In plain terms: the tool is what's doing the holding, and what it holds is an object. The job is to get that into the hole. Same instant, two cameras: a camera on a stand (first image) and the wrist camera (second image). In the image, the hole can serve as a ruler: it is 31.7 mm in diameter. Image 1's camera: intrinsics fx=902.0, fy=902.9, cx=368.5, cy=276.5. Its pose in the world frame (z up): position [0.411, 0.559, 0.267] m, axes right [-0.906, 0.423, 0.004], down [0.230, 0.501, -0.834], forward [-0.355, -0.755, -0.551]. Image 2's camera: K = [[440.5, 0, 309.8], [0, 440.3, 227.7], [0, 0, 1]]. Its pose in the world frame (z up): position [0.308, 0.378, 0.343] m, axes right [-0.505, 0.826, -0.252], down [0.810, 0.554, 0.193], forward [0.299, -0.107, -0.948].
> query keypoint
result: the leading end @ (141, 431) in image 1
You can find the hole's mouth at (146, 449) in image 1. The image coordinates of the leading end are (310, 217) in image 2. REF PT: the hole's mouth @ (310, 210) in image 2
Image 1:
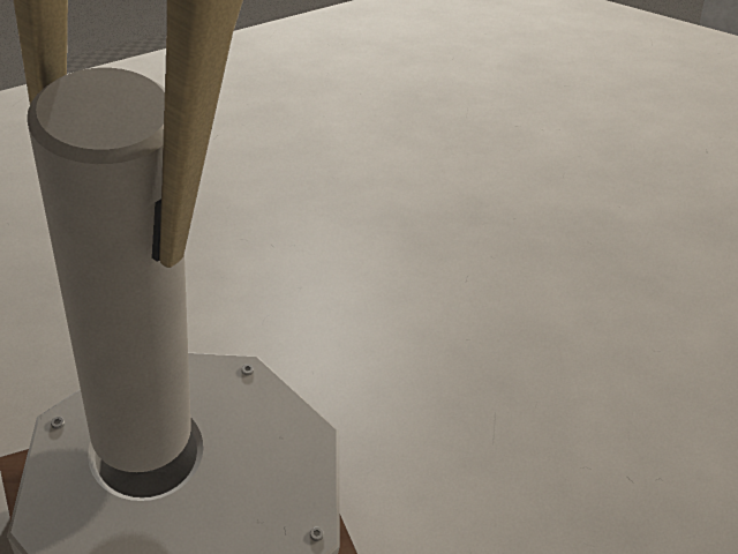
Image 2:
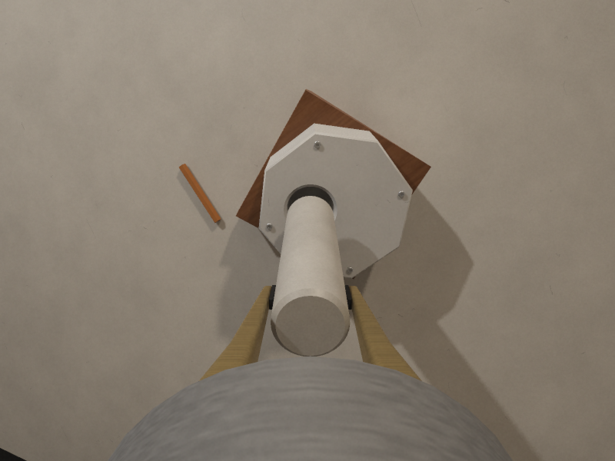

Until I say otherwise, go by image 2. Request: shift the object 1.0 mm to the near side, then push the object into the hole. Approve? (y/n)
Yes. It's already straight, so go ahead.
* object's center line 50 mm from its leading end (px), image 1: (129, 332)
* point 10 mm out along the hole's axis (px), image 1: (144, 432)
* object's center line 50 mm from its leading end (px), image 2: (310, 247)
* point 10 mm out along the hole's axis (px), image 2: (310, 215)
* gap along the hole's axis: 11.9 mm
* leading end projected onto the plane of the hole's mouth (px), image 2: (310, 211)
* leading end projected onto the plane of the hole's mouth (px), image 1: (143, 451)
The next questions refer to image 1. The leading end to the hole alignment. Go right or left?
right
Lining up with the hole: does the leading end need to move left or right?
right
